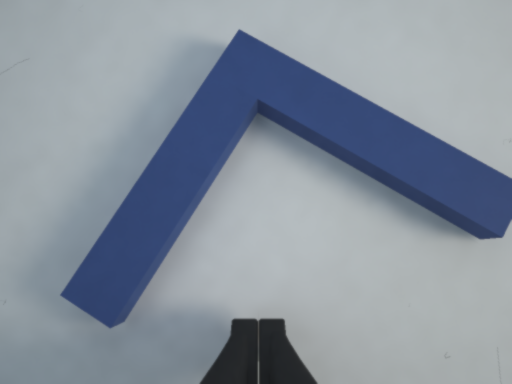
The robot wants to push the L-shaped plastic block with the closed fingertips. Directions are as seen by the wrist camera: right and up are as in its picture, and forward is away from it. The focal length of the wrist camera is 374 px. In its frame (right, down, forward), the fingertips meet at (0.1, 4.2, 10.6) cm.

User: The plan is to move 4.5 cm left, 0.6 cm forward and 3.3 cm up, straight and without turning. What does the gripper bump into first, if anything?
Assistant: The L-shaped plastic block

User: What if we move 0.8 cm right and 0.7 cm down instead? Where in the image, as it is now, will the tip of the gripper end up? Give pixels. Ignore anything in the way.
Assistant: (286, 363)

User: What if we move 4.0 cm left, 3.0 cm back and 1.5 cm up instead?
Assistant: (62, 320)
